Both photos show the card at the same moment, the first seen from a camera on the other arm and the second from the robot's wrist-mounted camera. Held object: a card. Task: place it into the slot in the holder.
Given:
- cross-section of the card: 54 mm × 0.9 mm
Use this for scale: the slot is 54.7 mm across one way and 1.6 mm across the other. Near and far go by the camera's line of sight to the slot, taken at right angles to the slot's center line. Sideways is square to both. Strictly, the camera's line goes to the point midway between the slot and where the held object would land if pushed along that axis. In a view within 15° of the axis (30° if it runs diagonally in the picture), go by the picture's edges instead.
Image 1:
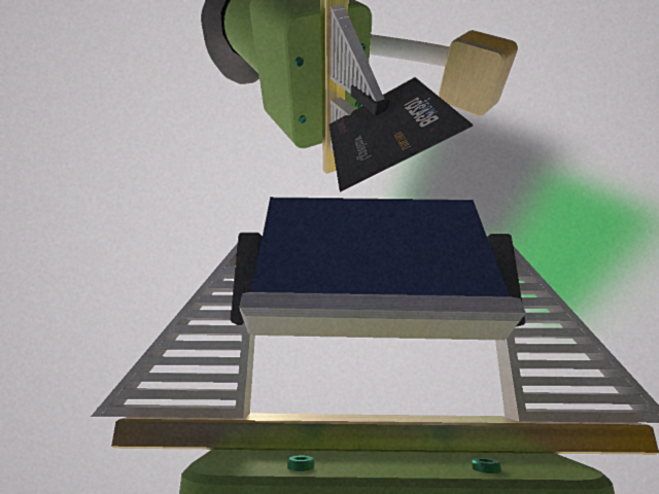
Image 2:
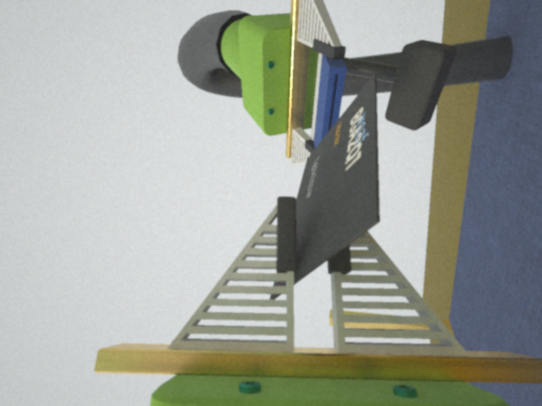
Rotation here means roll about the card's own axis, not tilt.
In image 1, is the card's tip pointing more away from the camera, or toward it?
toward
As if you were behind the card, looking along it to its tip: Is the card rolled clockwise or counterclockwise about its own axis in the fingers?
clockwise
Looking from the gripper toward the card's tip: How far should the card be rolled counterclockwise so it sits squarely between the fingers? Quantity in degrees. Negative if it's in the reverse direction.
27
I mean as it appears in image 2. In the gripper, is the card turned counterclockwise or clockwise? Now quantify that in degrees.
clockwise, 27 deg
